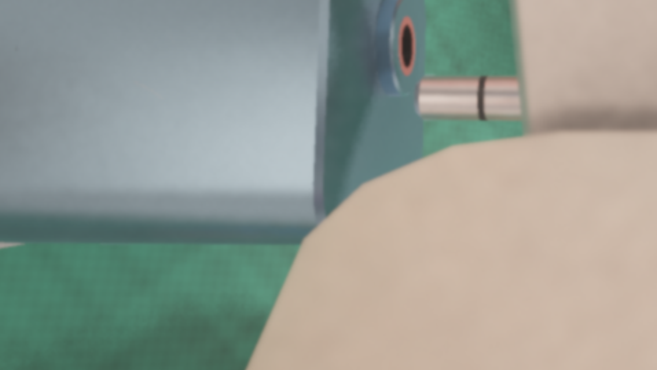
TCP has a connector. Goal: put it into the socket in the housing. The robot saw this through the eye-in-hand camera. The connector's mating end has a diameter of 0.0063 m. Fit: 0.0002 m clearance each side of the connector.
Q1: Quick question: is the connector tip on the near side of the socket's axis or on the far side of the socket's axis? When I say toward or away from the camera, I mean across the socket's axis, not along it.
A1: near side

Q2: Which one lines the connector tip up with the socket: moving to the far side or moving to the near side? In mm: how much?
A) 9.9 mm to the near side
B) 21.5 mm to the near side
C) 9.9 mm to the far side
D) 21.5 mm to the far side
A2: C
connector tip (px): (418, 97)
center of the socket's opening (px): (406, 46)
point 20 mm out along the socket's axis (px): (536, 45)
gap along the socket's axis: 4.4 mm
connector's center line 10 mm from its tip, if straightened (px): (488, 97)
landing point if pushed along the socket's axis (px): (387, 97)
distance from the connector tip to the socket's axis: 12.5 mm
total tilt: 1°
